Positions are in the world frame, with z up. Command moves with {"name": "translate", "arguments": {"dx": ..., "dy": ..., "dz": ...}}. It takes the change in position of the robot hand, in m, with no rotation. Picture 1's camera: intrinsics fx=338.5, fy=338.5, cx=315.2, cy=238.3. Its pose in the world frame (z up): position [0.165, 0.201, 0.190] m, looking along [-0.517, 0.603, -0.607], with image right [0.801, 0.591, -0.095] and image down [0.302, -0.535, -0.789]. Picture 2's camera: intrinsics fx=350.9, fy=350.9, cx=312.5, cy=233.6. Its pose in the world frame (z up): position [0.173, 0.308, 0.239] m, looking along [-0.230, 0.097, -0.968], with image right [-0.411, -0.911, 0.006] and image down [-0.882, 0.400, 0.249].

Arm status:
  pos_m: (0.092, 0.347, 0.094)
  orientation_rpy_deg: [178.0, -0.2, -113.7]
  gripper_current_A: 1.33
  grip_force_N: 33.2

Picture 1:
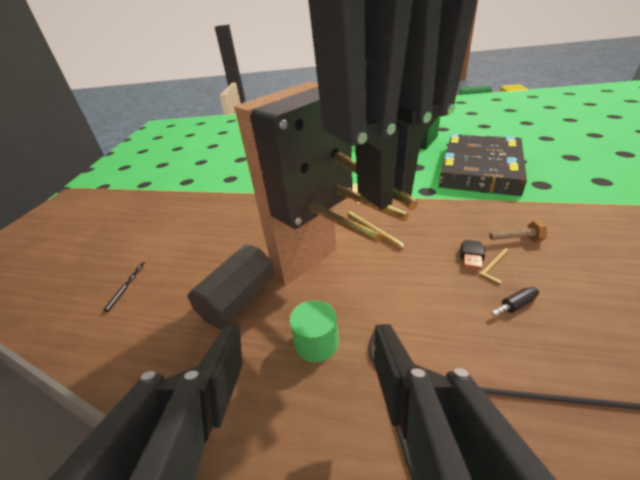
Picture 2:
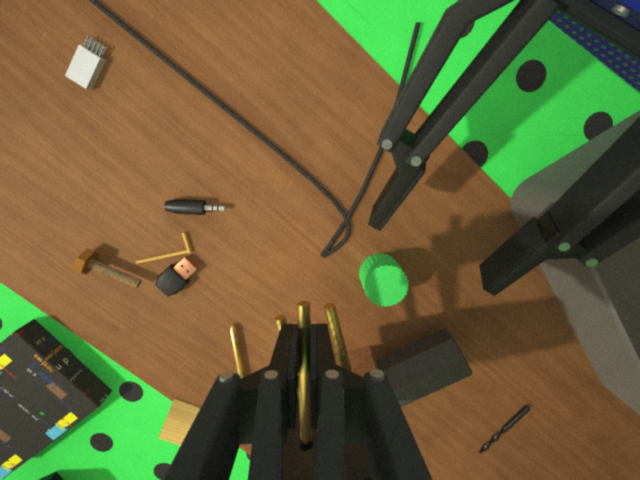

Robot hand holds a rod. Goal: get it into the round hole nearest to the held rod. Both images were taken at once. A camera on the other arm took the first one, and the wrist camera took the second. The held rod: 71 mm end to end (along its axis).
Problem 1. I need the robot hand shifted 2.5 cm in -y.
{"name": "translate", "arguments": {"dx": 0.000, "dy": -0.025, "dz": 0.000}}
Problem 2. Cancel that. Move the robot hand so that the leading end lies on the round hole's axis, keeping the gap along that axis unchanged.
{"name": "translate", "arguments": {"dx": 0.000, "dy": 0.000, "dz": 0.001}}
